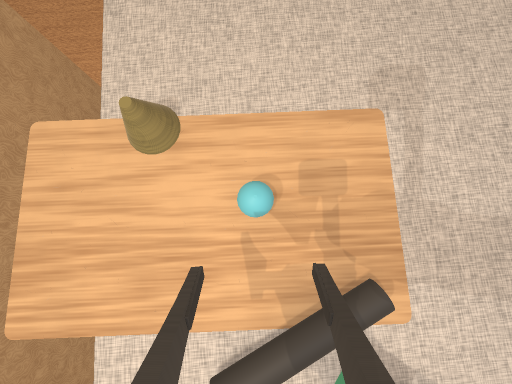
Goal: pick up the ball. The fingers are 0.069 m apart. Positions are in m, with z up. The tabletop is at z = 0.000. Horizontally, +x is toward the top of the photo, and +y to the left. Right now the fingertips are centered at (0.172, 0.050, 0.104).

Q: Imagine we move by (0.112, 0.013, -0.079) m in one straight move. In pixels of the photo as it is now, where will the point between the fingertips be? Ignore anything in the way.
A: (245, 146)

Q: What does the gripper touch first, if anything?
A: Nothing

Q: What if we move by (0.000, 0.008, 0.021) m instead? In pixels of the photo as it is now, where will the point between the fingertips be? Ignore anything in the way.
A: (242, 277)

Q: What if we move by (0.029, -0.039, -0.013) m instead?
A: (312, 223)

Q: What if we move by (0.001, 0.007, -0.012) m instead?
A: (248, 265)

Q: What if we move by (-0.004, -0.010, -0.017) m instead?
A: (271, 271)

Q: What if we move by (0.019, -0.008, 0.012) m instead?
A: (271, 239)

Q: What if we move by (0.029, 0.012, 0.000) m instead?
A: (239, 224)

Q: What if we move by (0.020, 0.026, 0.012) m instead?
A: (214, 238)

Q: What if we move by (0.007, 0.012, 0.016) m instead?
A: (236, 262)
